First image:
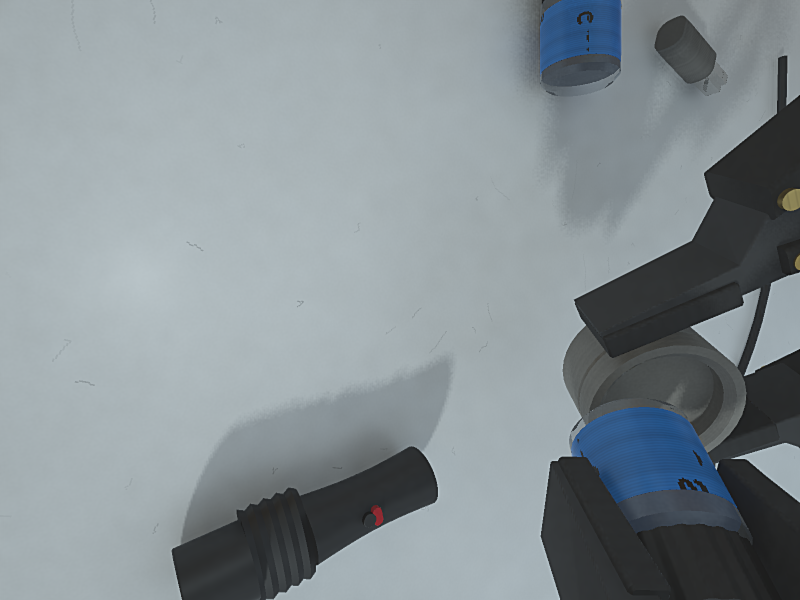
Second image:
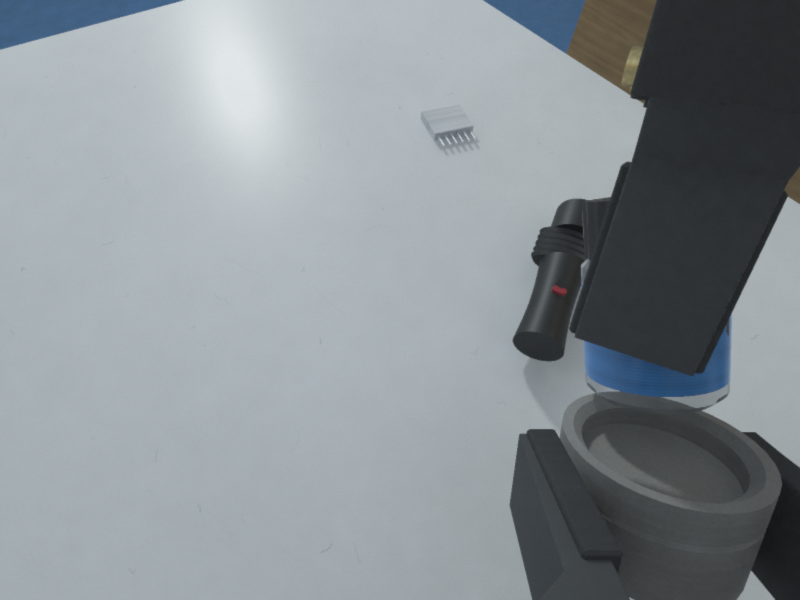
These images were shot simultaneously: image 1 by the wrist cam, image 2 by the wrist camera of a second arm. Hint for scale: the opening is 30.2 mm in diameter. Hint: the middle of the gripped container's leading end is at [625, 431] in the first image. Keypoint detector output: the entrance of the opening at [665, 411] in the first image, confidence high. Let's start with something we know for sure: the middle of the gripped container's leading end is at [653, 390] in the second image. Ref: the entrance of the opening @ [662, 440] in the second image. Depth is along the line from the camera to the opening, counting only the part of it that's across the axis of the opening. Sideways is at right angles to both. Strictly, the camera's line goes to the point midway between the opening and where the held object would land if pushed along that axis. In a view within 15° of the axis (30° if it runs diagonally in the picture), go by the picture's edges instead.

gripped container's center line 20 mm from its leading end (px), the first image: [655, 507]
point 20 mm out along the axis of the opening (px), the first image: [712, 469]
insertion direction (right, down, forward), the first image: [0.03, -0.41, 0.91]
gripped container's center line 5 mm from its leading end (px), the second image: [652, 368]
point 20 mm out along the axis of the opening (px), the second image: [685, 351]
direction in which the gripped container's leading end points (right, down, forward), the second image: [0.12, 0.97, 0.20]
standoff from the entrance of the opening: 5 mm
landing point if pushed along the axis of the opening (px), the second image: [648, 409]
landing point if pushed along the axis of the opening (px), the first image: [617, 418]

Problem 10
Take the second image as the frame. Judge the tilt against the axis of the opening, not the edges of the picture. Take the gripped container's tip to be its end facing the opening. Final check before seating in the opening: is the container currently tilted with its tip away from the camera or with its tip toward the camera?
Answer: It is tilted with its tip 2° toward the camera.

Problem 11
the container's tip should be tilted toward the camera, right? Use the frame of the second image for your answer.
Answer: no

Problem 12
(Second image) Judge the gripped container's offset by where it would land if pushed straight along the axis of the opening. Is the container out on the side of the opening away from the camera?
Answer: Yes

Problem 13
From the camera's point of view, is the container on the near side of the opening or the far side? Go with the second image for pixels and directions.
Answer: The far side.

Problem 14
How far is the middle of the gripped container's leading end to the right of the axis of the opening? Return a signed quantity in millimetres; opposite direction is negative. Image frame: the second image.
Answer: -4

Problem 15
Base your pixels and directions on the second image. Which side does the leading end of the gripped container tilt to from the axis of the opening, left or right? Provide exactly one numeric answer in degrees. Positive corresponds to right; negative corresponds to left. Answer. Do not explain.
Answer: +11

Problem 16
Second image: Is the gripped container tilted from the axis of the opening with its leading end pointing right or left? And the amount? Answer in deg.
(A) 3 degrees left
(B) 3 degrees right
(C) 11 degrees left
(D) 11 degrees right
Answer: D

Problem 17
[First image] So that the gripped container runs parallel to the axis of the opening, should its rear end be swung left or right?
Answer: right
